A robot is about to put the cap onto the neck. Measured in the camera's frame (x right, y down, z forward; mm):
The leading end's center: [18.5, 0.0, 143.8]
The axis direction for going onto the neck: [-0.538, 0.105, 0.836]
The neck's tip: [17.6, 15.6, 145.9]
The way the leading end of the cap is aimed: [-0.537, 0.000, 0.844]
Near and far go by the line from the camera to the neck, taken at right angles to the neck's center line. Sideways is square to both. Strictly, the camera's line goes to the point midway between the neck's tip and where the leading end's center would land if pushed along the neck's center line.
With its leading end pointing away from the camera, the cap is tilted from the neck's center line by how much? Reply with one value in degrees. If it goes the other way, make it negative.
1
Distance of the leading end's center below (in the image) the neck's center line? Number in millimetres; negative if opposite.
-15.2
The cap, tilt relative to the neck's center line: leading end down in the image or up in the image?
Up
